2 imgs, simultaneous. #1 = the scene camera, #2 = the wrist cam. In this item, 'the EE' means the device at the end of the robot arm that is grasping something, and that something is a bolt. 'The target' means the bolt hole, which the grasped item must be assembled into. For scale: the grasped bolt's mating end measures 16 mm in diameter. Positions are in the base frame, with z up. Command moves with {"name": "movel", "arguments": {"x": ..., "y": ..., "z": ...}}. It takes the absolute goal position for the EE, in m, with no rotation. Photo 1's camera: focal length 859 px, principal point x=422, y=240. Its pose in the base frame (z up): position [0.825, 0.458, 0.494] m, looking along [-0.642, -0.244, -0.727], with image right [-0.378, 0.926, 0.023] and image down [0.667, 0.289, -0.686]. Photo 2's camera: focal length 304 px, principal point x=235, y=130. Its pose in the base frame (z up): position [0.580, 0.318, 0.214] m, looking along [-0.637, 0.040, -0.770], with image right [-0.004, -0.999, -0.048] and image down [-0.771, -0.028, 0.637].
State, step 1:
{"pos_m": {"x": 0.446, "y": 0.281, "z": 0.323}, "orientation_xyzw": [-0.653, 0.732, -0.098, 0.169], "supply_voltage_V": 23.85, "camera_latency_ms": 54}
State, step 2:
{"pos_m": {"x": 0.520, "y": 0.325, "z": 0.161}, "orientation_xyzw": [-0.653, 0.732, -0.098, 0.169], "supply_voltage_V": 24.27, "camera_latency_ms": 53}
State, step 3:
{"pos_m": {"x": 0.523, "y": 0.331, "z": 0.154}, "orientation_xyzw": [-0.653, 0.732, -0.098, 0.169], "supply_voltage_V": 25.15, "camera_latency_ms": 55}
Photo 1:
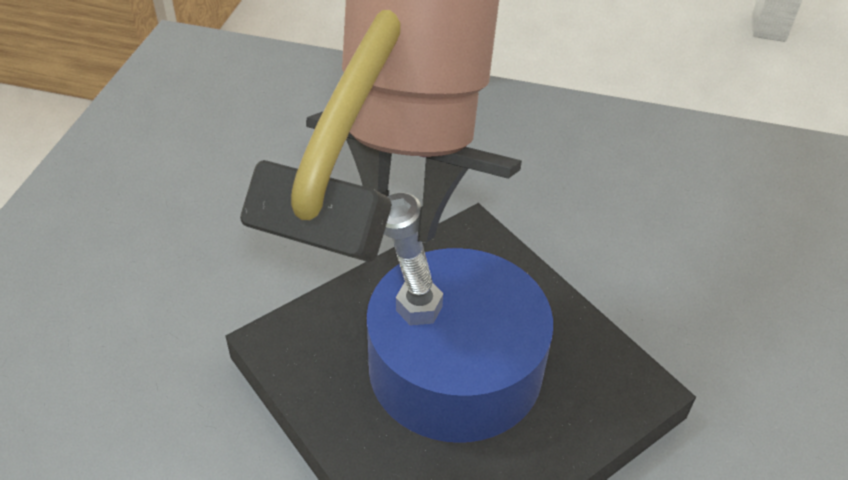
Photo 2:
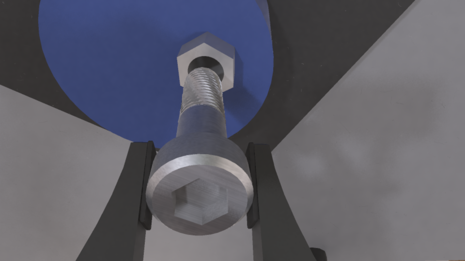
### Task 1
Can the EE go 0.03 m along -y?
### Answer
{"name": "movel", "arguments": {"x": 0.523, "y": 0.301, "z": 0.154}}
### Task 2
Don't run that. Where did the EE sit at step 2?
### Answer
{"x": 0.520, "y": 0.325, "z": 0.161}
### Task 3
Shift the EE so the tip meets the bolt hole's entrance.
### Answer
{"name": "movel", "arguments": {"x": 0.523, "y": 0.331, "z": 0.144}}
